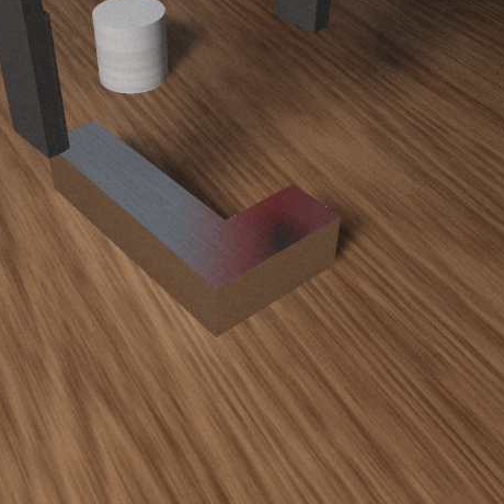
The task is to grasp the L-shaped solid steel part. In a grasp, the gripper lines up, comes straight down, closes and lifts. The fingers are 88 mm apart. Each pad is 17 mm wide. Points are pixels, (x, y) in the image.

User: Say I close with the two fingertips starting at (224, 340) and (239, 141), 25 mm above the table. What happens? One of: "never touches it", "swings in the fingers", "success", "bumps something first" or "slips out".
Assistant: never touches it
